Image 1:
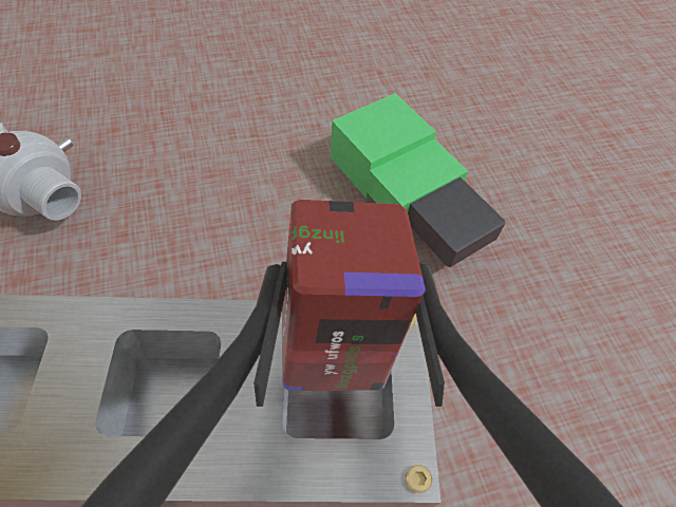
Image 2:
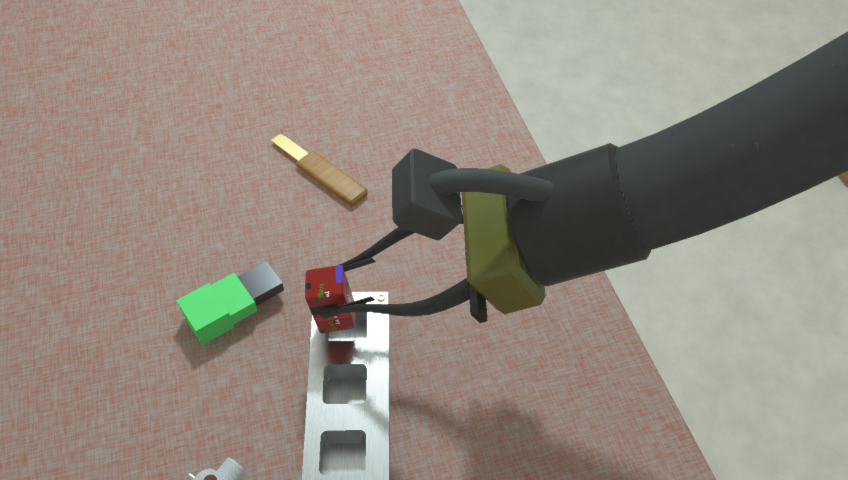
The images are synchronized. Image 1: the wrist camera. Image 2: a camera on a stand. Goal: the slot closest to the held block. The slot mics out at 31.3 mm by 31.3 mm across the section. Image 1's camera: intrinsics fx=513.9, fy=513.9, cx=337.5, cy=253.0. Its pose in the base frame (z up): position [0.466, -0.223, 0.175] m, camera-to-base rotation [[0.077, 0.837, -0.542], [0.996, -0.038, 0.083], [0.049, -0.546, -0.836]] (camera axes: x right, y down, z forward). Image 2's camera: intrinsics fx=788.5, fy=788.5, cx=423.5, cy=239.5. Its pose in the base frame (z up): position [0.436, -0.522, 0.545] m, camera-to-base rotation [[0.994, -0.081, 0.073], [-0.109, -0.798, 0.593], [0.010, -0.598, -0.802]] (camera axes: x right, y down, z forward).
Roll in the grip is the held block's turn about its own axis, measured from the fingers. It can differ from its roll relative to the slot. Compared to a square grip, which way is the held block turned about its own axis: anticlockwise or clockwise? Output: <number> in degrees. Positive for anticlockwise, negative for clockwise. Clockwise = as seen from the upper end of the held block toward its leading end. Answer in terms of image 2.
+5

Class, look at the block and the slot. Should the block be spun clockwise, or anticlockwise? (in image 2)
clockwise

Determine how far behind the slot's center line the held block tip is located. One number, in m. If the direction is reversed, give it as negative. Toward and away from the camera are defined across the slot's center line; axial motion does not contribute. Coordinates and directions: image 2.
-0.0018

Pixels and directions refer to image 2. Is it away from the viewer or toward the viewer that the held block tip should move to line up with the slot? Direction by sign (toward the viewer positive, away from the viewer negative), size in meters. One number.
-0.0018

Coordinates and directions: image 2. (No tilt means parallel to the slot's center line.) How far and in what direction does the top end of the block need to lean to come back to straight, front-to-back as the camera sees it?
6° toward the camera

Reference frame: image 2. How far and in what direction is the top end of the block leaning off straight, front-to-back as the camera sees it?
6° away from the camera

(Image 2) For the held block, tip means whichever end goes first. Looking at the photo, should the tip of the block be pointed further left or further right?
It should be pointed further left.

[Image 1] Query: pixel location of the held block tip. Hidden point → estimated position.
(331, 346)

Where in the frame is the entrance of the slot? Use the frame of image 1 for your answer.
(338, 383)

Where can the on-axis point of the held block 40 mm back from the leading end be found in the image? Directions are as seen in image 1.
(353, 250)

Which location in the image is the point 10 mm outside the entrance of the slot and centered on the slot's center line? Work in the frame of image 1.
(340, 371)

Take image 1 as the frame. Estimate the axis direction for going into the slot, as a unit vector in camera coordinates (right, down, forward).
[-0.05, 0.55, 0.84]

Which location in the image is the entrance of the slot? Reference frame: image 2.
(346, 322)

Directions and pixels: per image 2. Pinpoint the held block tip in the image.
(337, 316)

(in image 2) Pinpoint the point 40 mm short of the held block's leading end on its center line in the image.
(324, 283)

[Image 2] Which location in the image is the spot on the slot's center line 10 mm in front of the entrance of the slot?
(345, 315)

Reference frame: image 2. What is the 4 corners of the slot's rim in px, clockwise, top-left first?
(326, 305), (367, 304), (367, 339), (325, 340)

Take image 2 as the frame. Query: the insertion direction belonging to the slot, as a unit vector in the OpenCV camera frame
[-0.01, 0.60, 0.80]

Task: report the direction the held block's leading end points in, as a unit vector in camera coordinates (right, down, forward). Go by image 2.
[0.14, 0.65, 0.74]

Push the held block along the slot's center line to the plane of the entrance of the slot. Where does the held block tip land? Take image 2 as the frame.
(338, 325)

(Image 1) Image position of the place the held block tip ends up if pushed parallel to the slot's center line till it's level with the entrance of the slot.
(329, 363)
